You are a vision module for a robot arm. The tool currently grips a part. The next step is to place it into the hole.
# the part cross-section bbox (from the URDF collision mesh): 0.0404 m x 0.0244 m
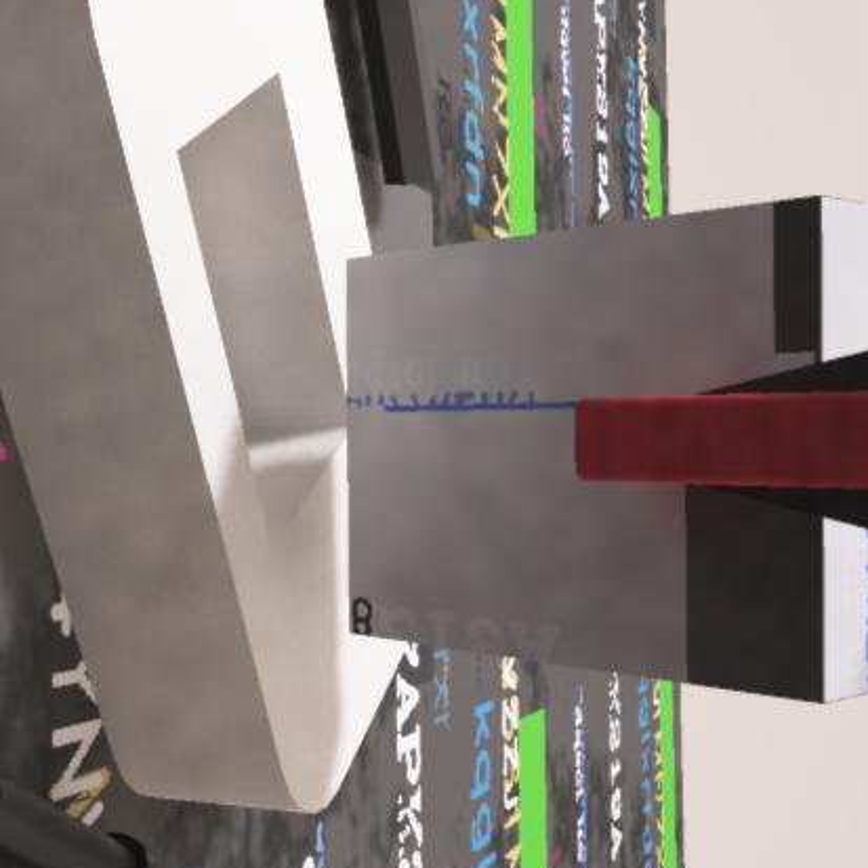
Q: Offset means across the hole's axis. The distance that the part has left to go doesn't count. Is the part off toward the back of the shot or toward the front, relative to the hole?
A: Toward the back

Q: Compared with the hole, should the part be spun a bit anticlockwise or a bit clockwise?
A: anticlockwise

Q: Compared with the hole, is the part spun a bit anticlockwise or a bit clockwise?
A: clockwise

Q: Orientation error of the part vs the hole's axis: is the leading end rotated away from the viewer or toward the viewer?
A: Away

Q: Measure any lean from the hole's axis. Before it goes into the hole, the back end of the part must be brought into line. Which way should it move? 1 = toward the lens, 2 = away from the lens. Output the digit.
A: 2

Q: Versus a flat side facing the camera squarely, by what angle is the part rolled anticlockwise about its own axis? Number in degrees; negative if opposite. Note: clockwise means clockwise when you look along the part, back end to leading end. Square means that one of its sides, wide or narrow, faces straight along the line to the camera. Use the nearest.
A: +1
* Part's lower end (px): (422, 444)
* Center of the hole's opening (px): (275, 306)
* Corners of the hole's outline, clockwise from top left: (176, 150), (279, 70), (353, 427), (272, 549)
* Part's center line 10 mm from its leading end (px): (493, 444)
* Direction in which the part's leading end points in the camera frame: [-0.60, 0.00, 0.80]
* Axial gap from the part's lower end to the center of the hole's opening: 14 mm
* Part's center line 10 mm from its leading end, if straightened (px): (511, 442)
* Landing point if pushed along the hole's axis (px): (306, 447)
